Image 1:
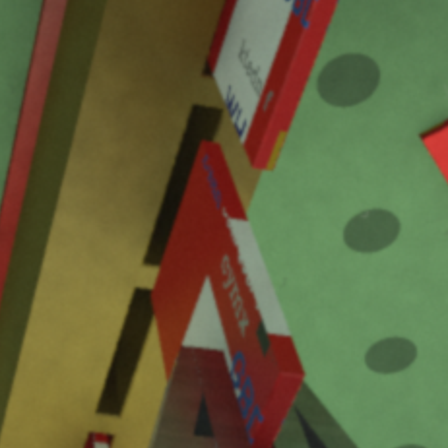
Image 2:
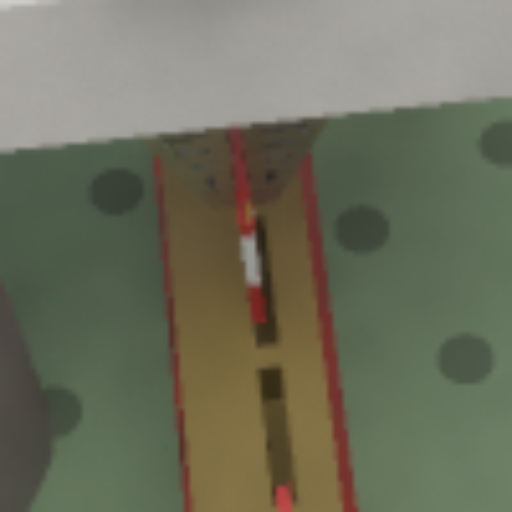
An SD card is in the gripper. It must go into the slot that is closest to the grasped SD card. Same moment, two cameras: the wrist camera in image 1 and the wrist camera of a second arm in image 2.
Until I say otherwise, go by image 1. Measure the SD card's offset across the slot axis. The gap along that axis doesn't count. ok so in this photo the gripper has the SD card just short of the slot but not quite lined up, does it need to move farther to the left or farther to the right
farther to the right

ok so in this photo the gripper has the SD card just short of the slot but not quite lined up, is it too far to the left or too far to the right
too far to the left
